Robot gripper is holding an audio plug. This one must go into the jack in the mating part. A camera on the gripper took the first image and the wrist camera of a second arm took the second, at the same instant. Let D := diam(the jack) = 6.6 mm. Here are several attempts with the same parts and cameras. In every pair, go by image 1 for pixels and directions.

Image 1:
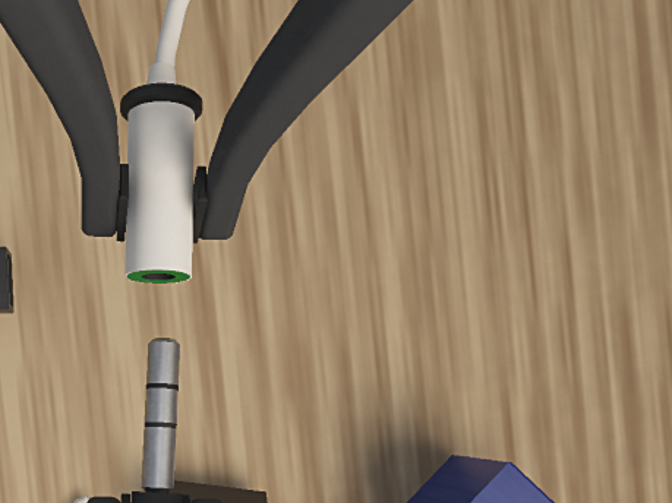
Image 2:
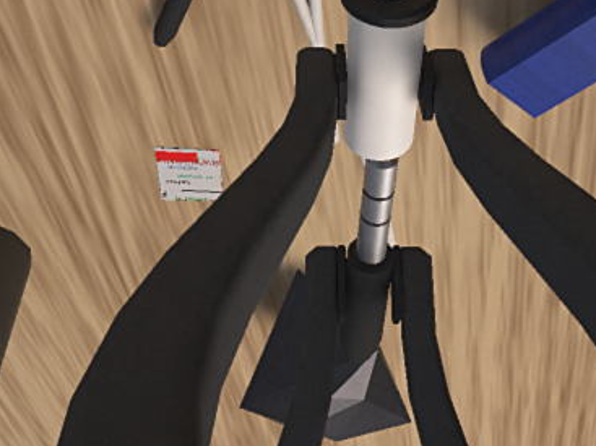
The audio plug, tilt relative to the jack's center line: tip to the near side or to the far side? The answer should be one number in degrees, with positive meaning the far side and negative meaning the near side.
+2.4
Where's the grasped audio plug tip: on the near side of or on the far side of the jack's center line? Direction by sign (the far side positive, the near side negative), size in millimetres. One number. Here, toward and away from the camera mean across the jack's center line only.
+6

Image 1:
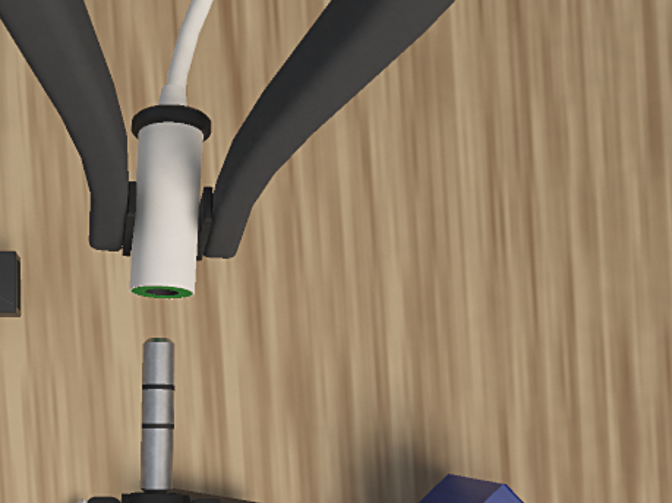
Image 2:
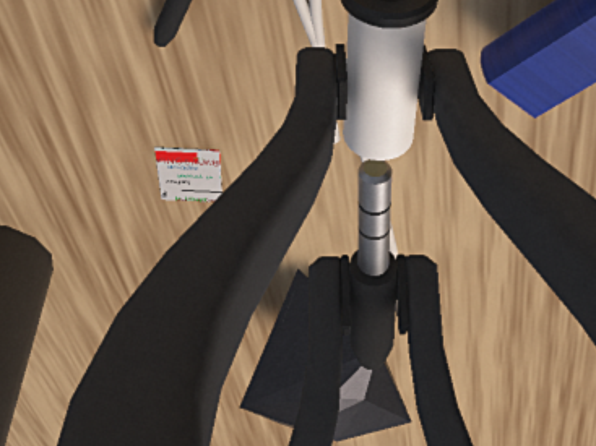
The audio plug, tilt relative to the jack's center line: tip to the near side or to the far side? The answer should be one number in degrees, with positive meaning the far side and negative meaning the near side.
-0.3
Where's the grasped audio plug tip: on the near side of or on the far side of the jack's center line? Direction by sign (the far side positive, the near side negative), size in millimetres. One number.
0
